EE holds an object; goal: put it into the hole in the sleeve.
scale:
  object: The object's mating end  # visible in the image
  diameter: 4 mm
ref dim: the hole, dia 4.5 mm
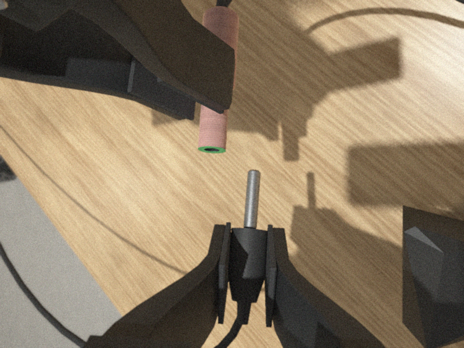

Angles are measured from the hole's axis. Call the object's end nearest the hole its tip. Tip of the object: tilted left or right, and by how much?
Right by 2°

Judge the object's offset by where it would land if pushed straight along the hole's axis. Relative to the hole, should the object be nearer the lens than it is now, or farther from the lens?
Nearer

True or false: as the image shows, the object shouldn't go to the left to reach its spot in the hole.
False

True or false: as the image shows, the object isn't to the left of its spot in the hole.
True

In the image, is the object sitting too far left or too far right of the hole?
Right
